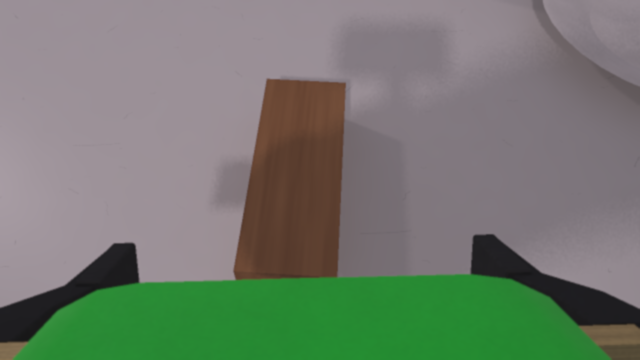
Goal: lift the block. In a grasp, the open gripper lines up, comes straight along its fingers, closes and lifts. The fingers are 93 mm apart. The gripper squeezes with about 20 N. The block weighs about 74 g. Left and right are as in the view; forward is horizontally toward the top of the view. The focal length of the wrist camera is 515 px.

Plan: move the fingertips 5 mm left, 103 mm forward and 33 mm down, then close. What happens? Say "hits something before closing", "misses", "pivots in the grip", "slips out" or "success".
misses
